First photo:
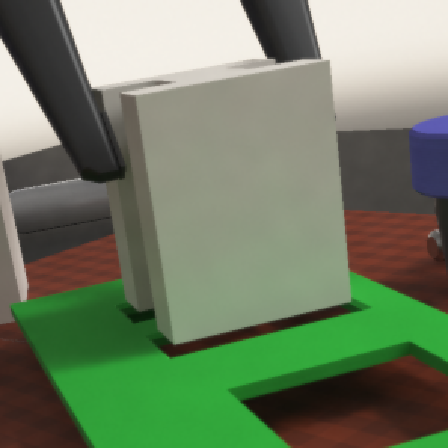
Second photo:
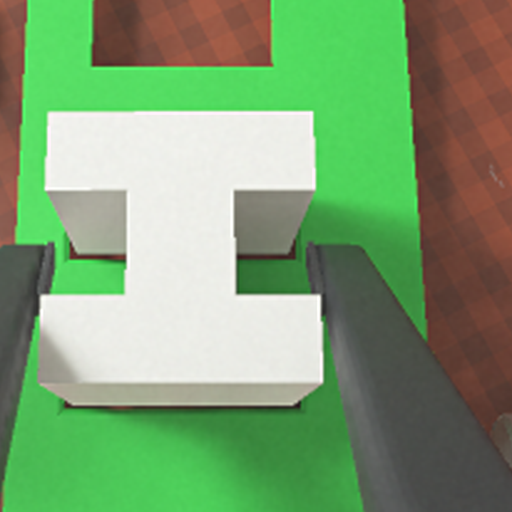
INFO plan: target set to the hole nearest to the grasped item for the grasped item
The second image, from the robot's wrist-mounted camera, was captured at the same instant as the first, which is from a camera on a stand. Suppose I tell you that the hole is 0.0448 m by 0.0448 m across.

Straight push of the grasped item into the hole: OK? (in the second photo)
Yes. It's lined up and straight, so guide it straight in.

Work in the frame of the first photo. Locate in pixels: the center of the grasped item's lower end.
[231, 300]

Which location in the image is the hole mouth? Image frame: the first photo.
[234, 306]

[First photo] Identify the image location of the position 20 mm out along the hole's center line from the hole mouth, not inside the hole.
[222, 222]

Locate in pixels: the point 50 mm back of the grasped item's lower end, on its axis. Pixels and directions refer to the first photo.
[202, 81]

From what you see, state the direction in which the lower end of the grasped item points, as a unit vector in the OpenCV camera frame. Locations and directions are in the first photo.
[0.15, 0.93, 0.34]

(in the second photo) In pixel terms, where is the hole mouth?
[182, 290]

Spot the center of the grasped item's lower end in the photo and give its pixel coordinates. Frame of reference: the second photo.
[182, 295]

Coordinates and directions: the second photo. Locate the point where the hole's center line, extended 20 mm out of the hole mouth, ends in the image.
[182, 272]

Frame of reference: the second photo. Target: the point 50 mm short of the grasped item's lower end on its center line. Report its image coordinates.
[180, 243]

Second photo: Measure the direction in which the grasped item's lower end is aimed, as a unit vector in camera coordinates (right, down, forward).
[0.01, 0.33, 0.94]

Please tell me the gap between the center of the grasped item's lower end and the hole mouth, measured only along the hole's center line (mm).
1.2 mm

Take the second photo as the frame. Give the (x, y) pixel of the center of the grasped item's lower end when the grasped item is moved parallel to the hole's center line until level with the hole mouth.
[182, 296]

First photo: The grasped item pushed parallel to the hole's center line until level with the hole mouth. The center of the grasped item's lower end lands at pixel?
[232, 305]

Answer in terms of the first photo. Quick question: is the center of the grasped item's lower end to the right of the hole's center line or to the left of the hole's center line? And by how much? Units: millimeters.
left, 0.4 mm
